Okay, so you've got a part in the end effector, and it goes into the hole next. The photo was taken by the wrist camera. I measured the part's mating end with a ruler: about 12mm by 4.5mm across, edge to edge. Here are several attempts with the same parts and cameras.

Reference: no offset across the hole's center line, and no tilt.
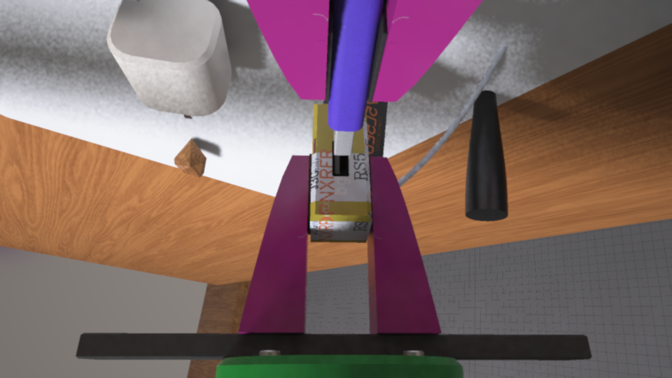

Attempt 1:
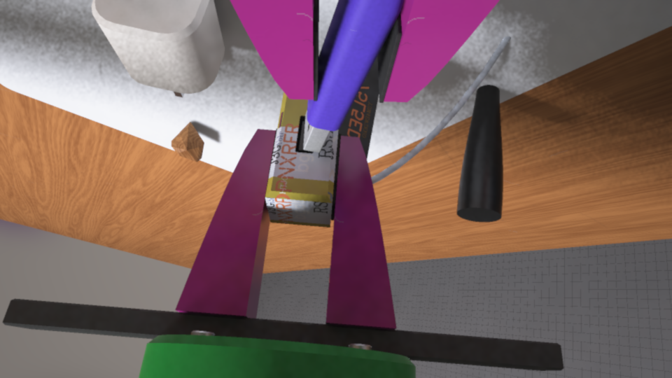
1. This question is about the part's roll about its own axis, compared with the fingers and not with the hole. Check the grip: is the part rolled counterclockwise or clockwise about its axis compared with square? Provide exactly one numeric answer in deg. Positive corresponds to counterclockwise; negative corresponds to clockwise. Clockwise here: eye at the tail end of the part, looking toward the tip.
-2
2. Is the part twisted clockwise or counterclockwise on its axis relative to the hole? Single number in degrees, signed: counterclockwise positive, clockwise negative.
3
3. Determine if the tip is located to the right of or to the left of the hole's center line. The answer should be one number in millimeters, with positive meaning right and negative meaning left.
2
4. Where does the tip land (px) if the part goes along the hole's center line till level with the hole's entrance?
(312, 134)
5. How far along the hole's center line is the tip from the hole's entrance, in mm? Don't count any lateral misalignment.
1 mm

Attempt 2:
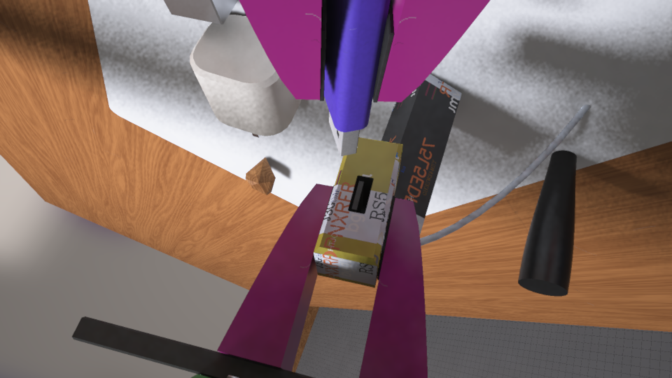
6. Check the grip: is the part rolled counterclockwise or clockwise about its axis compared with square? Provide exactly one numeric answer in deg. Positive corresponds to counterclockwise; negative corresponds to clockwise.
15
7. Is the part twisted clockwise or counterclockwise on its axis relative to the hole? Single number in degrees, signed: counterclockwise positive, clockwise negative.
29
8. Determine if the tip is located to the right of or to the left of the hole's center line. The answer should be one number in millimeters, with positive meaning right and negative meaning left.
-5
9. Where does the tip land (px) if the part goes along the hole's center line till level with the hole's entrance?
(343, 164)
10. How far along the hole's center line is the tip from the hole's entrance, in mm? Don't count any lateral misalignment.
12 mm

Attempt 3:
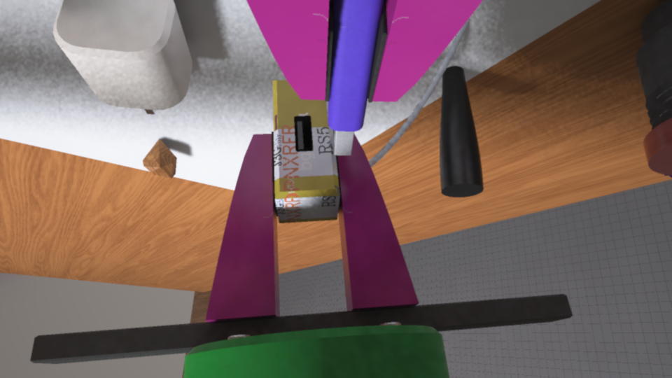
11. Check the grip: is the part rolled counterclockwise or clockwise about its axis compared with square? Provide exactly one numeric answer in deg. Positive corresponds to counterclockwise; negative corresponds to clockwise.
0
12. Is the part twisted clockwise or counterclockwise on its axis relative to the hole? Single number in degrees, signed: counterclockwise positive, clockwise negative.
-5
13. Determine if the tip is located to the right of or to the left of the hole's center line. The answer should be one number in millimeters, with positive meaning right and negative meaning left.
11
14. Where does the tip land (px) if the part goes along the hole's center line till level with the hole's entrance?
(341, 143)
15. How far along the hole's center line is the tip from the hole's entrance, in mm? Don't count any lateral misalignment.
3 mm

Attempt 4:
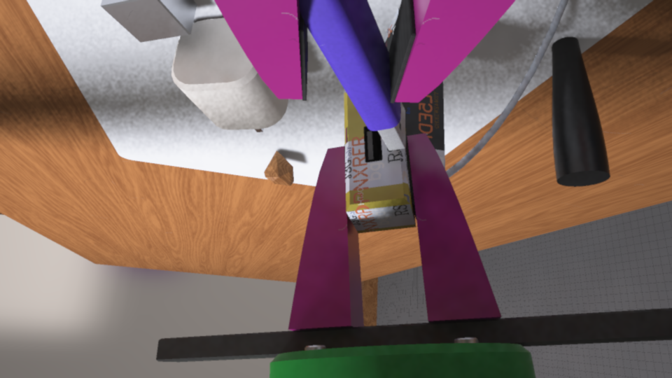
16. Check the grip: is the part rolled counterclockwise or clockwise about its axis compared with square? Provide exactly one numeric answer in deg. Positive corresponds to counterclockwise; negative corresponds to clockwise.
-4
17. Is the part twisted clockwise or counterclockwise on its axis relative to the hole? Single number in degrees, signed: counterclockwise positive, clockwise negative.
-5
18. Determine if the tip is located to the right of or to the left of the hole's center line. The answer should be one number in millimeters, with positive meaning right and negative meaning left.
7
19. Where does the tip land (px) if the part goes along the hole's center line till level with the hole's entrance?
(399, 138)
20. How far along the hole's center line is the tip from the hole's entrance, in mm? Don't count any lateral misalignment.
3 mm

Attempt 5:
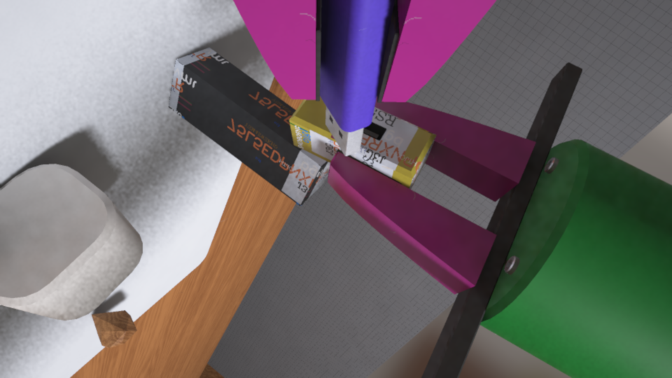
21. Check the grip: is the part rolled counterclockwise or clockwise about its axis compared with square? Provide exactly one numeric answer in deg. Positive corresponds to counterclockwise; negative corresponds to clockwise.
27
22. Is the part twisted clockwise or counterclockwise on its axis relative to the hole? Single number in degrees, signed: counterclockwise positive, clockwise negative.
-34
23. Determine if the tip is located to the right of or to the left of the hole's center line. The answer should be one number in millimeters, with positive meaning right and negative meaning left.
-6
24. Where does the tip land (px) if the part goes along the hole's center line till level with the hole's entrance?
(342, 152)
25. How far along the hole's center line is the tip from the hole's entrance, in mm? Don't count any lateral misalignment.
8 mm
